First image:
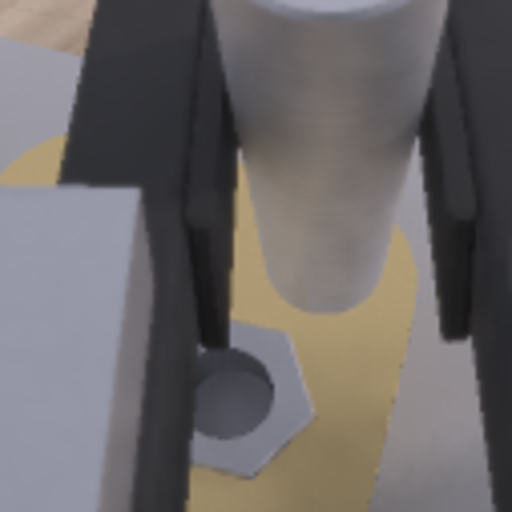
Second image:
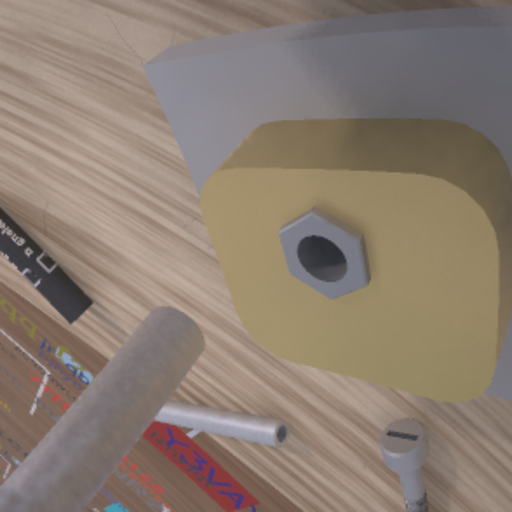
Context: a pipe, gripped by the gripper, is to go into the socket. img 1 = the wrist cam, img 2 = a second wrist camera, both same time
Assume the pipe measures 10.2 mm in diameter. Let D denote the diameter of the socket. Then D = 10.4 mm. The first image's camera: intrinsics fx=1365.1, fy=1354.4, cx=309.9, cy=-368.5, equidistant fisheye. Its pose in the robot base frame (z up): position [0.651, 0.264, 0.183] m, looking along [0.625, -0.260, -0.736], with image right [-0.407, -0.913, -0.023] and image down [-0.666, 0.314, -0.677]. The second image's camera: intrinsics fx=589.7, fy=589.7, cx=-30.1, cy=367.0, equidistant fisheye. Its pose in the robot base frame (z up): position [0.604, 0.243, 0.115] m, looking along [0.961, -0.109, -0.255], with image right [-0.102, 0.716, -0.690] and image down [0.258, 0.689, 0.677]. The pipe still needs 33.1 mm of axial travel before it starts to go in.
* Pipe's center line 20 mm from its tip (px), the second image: (102, 425)
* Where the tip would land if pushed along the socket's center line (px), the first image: (328, 340)

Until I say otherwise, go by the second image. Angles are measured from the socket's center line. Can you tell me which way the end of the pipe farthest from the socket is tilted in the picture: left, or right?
Right
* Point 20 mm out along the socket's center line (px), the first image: (207, 355)

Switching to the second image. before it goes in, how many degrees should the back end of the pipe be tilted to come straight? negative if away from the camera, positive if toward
-5°

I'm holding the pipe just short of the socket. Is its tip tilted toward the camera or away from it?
Away from the camera.
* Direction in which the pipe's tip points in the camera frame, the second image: [0.66, -0.67, 0.34]
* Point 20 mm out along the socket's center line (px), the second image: (275, 331)
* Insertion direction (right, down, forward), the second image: [0.69, -0.68, 0.25]
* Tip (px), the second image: (176, 332)
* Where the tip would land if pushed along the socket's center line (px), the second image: (271, 213)
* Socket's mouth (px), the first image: (224, 393)
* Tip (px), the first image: (324, 257)
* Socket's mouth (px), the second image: (321, 259)
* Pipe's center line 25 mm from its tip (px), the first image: (325, 191)

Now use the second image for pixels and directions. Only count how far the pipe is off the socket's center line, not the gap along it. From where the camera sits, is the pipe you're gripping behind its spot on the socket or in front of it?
In front

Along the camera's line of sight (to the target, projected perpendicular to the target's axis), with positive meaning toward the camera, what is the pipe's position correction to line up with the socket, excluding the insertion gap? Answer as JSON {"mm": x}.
{"mm": -1.4}

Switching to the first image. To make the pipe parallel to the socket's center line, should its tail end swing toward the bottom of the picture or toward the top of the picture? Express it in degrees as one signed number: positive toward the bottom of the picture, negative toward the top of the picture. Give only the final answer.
-5

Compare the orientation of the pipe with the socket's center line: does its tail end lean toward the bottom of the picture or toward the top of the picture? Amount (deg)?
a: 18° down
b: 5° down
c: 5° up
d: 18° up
b
